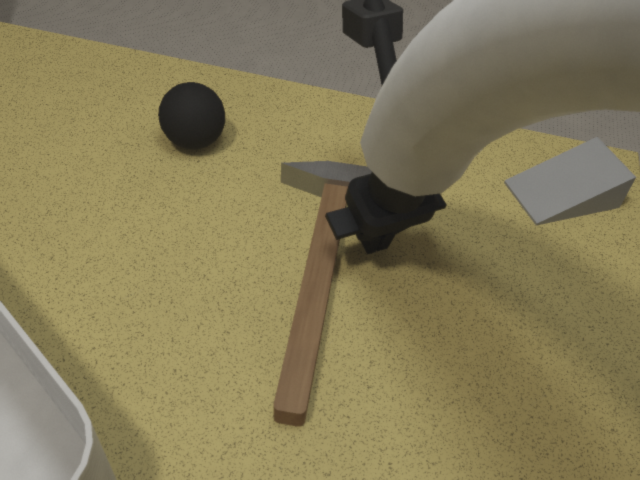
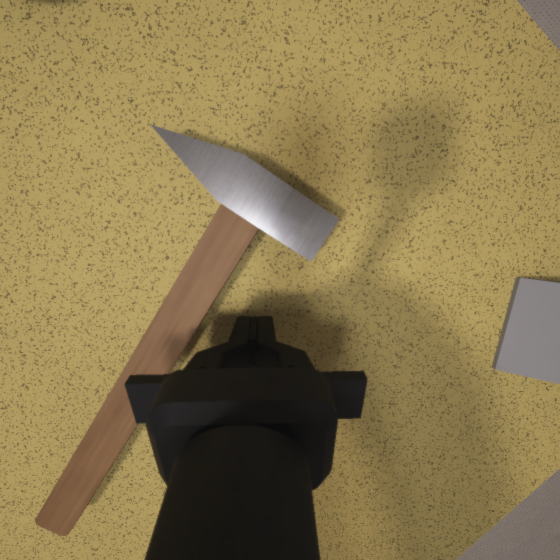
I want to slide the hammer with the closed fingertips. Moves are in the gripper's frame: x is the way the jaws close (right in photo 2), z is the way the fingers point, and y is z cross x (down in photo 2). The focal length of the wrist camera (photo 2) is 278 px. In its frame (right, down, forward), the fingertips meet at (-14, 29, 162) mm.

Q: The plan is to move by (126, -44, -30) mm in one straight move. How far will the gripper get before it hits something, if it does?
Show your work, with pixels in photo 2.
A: Path of the gripper's tip: (255, 330) to (540, 281)
Height above the table: 7 mm to 46 mm
Nothing is in the way.
Answer: All the way

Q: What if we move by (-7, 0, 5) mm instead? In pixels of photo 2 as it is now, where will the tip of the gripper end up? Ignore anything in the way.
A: (244, 325)
